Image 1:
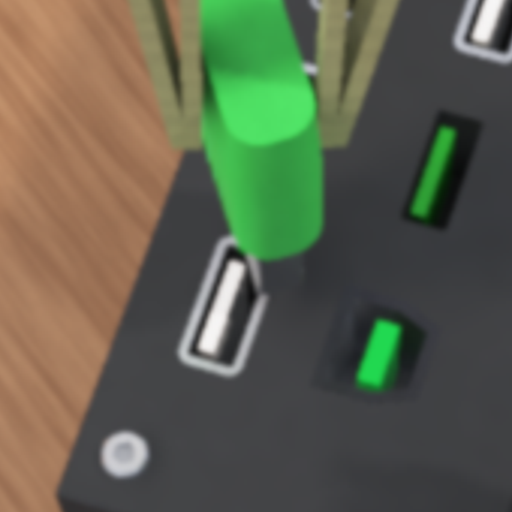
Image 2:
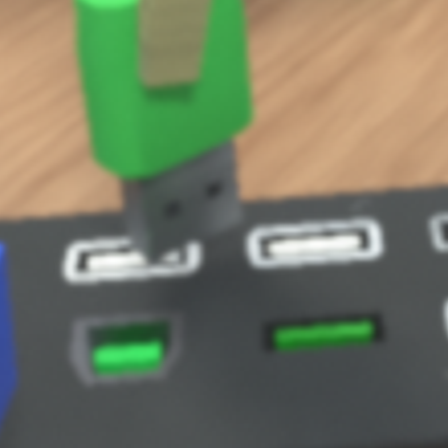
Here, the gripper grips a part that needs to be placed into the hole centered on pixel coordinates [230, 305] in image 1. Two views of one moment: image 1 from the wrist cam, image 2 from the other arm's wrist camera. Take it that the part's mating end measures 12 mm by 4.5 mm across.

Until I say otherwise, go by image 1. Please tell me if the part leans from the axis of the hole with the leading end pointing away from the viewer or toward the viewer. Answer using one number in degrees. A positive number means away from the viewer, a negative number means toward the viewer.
0.0
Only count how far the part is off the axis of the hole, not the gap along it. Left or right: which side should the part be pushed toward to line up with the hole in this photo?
left
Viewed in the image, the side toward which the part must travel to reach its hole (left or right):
Left
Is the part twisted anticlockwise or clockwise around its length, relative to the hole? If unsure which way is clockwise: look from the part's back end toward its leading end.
anticlockwise
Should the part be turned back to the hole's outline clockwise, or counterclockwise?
clockwise
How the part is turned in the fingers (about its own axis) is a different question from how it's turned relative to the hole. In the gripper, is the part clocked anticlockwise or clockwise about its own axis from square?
anticlockwise
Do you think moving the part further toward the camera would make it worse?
No
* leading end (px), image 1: (264, 236)
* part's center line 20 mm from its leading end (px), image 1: (257, 127)
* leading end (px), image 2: (186, 235)
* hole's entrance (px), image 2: (132, 257)
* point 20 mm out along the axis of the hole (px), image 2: (109, 99)
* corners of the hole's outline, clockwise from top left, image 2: (76, 249), (190, 239), (190, 267), (72, 276)
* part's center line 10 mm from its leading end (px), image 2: (176, 156)
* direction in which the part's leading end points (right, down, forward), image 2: [0.03, 0.83, 0.55]
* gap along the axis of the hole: 3.6 mm
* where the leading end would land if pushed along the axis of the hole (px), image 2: (189, 262)
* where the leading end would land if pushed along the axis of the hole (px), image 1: (266, 254)
